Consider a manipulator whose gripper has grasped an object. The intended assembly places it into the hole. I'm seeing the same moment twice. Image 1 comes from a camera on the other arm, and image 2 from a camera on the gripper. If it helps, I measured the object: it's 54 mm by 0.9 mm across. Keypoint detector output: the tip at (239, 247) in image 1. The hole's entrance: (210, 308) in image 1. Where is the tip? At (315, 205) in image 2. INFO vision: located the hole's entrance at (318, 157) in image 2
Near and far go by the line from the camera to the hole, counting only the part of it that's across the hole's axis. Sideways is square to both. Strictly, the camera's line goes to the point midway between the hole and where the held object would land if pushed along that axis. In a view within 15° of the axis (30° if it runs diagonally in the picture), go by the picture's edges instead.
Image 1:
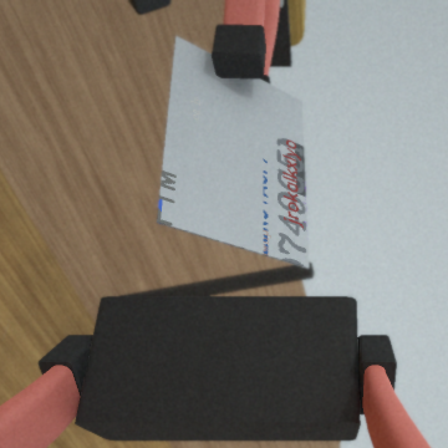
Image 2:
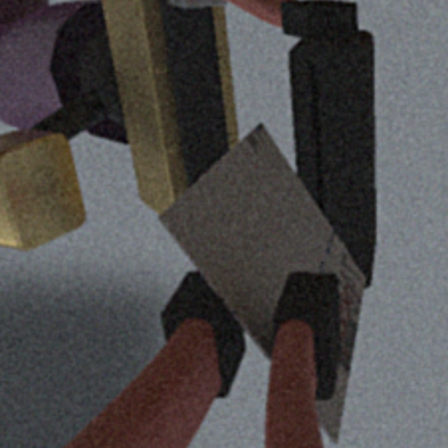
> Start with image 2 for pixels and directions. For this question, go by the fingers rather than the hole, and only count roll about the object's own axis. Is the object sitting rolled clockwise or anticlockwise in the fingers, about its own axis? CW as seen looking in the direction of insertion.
Anticlockwise

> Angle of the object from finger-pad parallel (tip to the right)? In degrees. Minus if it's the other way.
0

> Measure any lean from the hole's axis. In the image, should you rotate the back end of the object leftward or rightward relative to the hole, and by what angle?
Rightward, 2°

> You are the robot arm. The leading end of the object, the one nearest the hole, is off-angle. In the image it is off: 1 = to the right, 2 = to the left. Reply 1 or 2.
1

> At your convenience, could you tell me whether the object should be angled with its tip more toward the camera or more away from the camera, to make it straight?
Toward

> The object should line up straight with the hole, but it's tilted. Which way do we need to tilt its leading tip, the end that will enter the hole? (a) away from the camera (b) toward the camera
b

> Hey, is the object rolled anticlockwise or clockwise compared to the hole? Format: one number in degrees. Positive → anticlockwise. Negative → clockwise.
31

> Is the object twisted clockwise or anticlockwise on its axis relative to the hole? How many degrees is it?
Anticlockwise, 31 degrees

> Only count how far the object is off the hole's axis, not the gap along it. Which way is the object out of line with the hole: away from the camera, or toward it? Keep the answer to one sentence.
It is out of line away from the camera.

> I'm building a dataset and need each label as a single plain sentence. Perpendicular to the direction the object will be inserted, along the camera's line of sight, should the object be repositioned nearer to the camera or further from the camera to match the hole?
It should be repositioned nearer to the camera.
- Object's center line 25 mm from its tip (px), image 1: (240, 189)
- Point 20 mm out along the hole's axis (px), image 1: (215, 255)
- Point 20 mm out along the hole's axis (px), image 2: (310, 176)
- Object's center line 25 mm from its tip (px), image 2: (302, 233)
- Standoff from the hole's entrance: 24.2 mm
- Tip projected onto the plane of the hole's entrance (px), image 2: (324, 180)
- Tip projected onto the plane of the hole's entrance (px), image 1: (234, 310)
